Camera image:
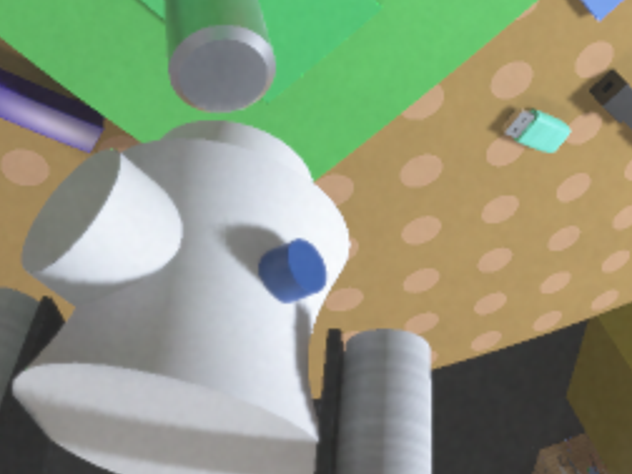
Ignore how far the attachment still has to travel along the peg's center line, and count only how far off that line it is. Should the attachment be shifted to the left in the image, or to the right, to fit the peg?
It should be shifted to the right.
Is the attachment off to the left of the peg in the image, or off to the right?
It's off to the left.
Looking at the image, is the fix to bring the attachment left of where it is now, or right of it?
The fix is to bring it right.
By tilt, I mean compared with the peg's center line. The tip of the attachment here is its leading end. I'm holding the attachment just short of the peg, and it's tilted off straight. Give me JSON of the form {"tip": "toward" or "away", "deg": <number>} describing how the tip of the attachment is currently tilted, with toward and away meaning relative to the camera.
{"tip": "toward", "deg": 2}
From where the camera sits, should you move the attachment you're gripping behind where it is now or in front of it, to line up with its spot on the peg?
In front
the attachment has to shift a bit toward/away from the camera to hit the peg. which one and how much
toward, 11.1 mm
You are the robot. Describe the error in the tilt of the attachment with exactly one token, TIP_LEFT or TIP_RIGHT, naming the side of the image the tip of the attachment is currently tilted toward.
TIP_RIGHT
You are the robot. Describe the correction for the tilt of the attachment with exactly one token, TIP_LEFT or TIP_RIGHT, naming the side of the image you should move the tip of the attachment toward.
TIP_LEFT
